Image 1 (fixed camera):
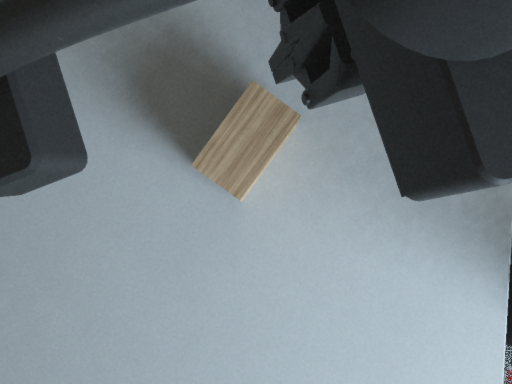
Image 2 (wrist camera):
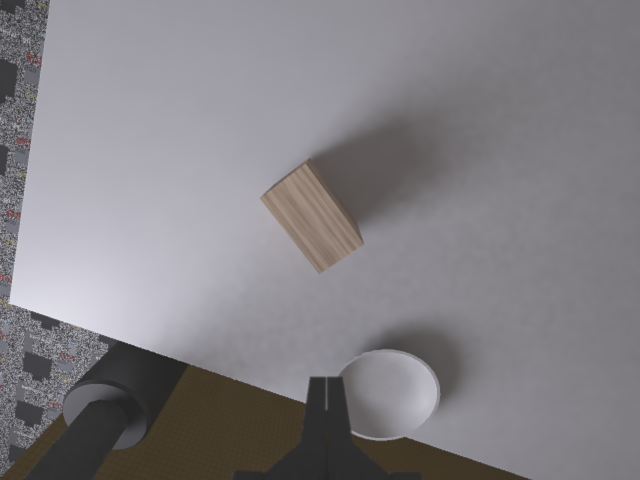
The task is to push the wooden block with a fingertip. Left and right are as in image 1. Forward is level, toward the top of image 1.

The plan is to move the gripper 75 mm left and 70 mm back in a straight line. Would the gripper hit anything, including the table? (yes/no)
no
